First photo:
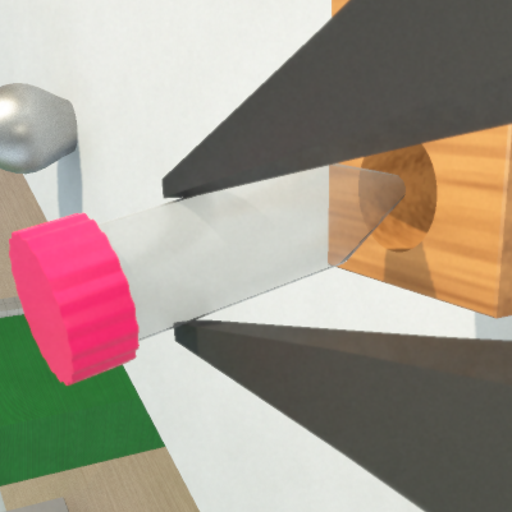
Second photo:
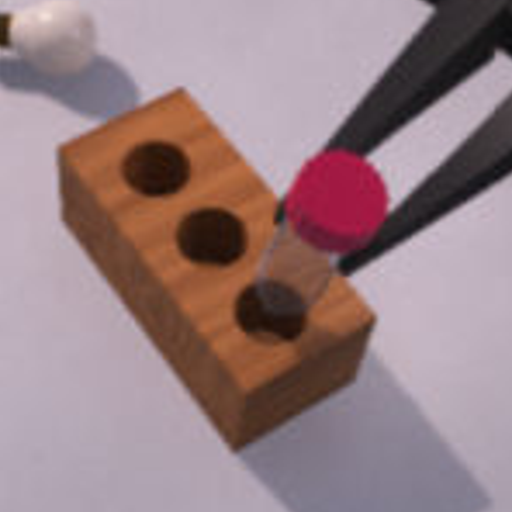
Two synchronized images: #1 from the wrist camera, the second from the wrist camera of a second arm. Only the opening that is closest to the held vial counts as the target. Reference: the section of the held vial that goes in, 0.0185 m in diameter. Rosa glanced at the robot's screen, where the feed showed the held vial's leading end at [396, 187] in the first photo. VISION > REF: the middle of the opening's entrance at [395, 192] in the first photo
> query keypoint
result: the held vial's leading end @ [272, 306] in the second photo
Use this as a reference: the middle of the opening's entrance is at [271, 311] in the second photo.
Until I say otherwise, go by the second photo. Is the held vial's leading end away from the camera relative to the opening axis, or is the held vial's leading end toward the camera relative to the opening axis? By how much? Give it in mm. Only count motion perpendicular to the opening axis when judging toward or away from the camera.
1 mm away
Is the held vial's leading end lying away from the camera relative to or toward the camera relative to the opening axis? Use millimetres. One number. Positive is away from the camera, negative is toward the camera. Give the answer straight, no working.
1
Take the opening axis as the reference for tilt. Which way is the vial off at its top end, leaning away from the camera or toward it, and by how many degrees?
Toward the camera, 4.8°
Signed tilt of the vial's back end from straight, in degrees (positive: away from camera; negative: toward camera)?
-4.8°
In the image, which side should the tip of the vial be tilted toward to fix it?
Right
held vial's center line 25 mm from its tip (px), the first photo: [280, 227]
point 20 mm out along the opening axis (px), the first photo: [299, 202]
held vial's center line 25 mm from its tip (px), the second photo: [296, 268]
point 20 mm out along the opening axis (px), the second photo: [279, 273]
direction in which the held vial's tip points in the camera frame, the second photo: [-0.13, 0.35, 0.93]
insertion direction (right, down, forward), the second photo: [0.00, 0.46, 0.89]
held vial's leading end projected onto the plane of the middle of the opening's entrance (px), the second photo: [272, 307]
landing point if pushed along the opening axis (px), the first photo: [399, 187]
